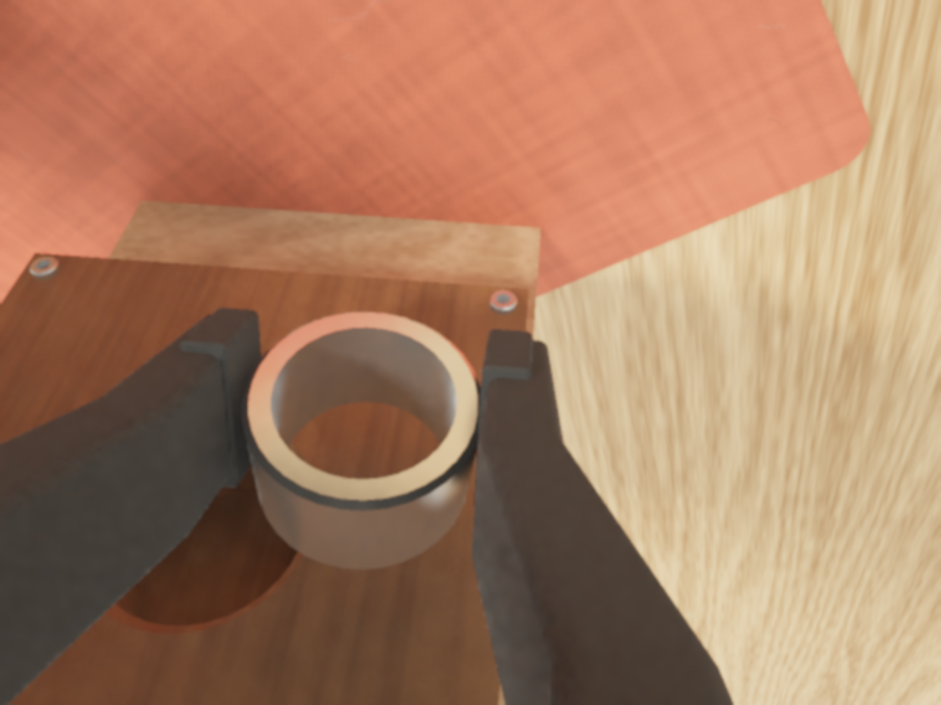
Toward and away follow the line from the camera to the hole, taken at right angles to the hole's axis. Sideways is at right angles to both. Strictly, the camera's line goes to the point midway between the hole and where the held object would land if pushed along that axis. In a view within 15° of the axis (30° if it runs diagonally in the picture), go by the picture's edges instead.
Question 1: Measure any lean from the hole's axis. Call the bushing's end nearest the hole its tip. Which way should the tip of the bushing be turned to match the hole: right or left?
Right
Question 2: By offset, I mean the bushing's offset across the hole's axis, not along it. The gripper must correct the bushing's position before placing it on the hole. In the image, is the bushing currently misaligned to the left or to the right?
To the right
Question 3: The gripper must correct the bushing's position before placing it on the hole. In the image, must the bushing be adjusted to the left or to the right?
To the left
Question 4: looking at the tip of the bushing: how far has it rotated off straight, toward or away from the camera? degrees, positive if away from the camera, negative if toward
+4°
